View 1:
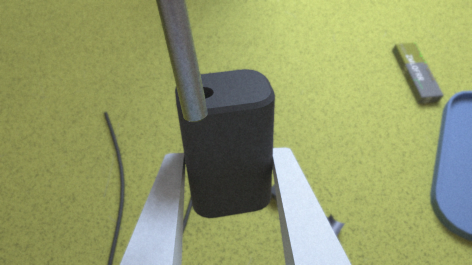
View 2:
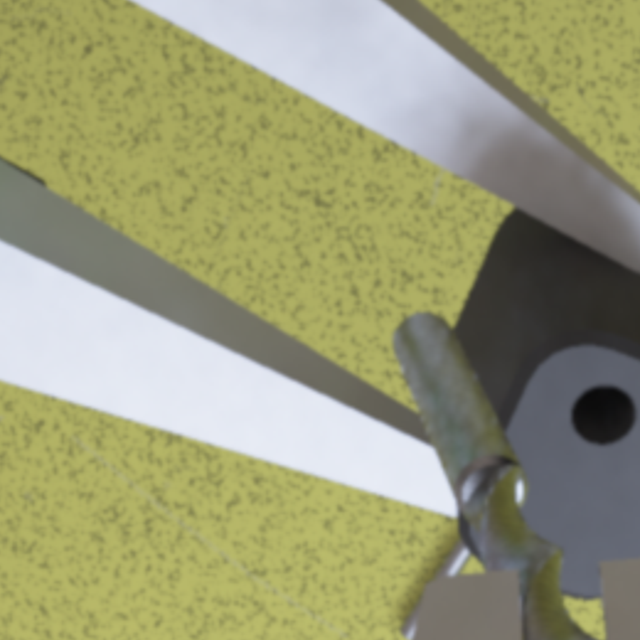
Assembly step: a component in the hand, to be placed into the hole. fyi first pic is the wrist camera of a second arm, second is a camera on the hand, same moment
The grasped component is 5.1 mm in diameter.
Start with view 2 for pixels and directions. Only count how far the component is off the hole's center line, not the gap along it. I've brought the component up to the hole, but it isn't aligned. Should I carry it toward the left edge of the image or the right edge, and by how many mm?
The right edge, 14 mm
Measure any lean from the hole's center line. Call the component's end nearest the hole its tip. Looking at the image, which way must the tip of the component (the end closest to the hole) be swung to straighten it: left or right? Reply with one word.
right
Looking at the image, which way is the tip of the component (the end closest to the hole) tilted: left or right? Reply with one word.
left
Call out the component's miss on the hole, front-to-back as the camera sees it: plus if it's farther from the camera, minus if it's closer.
-12 mm
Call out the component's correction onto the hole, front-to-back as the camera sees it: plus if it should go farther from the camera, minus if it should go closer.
+12 mm
